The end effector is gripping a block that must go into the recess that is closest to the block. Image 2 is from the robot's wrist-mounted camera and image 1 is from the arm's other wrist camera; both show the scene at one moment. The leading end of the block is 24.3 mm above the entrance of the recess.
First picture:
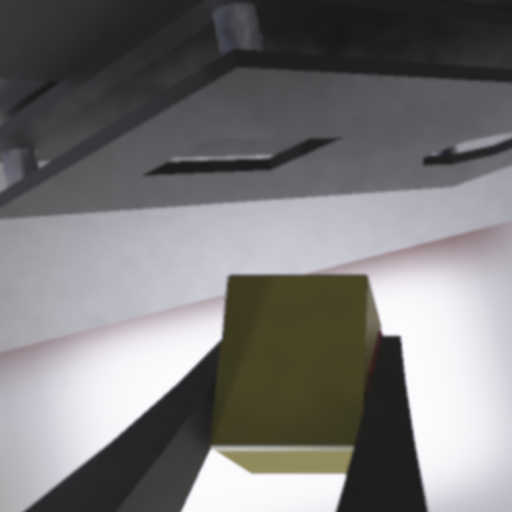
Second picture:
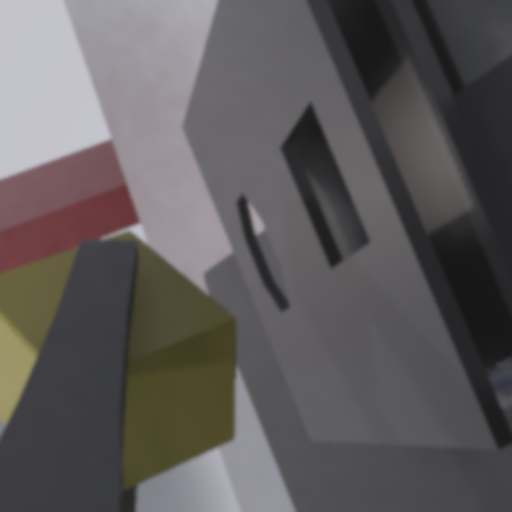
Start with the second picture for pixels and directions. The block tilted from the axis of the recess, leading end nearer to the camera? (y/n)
no
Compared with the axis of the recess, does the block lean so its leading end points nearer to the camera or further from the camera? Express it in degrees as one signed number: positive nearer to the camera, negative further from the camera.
-20
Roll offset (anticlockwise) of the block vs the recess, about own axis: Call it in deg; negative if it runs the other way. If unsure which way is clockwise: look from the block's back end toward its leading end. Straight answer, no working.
-44
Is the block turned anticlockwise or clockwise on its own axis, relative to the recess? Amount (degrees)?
clockwise, 44°
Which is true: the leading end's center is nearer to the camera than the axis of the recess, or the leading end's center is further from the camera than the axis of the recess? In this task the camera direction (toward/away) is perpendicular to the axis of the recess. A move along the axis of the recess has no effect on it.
nearer
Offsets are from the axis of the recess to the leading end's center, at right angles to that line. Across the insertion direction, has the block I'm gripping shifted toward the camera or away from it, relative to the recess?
It has shifted toward the camera.
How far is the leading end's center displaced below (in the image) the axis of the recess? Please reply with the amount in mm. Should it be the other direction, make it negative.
10
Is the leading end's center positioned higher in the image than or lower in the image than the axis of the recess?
lower
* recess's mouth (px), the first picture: (244, 156)
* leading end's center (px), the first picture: (311, 299)
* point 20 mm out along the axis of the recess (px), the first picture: (270, 283)
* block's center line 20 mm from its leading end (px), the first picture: (301, 444)
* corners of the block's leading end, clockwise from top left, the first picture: (227, 273), (368, 273), (382, 322), (262, 322)
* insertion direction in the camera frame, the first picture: [-0.23, -0.96, 0.14]
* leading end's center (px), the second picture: (183, 331)
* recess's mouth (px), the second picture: (321, 191)
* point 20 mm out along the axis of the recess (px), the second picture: (182, 245)
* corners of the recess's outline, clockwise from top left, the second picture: (310, 100), (370, 242), (330, 269), (279, 147)
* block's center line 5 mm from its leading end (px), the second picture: (149, 345)
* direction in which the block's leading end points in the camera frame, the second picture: [0.81, -0.29, 0.51]
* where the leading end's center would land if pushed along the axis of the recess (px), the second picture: (355, 262)
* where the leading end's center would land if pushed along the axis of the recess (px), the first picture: (276, 136)
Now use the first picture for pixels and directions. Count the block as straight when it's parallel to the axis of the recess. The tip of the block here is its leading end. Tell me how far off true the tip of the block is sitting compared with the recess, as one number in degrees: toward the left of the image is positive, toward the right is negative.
-15°
